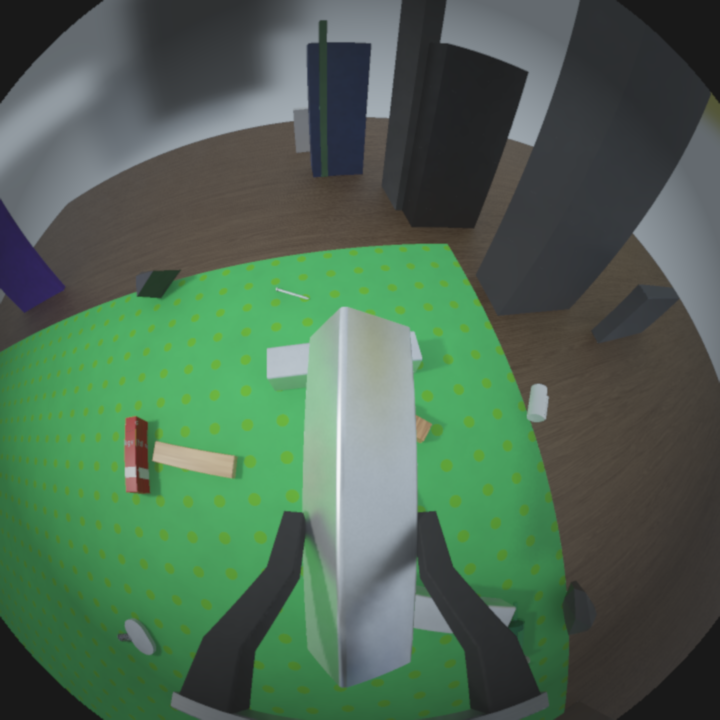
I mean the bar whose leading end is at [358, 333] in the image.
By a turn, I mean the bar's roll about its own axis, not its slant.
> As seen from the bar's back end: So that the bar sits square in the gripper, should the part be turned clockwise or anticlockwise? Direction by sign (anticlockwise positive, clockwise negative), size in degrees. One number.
+32
